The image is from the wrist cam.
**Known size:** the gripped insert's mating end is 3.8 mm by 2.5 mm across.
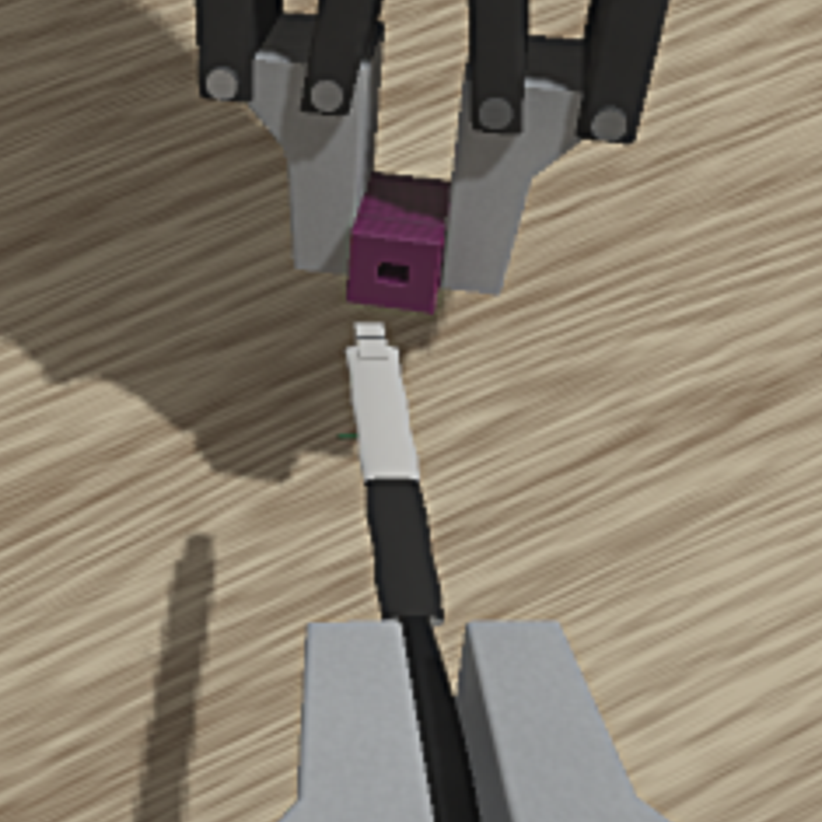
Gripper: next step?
Swing the gripped insert's tail end 15° left and 7° towards the camera, pivoting on its tip. Move the gripped insert 1.2 mm right and 2.1 mm towards the camera. Then push it straight in.

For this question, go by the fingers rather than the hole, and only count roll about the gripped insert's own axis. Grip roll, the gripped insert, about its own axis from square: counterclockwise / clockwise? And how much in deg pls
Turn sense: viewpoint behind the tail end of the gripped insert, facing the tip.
Can't tell exactly from this view: somewhere between 15° clockwise and 21° counterclockwise. A closer look or another angle would help.

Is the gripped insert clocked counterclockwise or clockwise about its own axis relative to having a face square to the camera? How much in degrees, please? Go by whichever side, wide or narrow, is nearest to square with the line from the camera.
Hard to tell from this view: somewhere between 18° clockwise and 18° counterclockwise. A closer look or another angle would help.

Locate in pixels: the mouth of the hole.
(392, 274)

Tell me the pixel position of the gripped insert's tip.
(368, 330)

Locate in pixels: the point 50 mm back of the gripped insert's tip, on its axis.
(414, 630)

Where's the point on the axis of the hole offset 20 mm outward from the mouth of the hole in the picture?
(374, 342)

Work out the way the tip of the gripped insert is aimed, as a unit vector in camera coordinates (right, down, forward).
[-0.02, -0.59, 0.80]

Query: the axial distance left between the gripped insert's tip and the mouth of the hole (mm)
13.7 mm

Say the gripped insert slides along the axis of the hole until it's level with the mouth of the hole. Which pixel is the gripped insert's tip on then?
(380, 284)
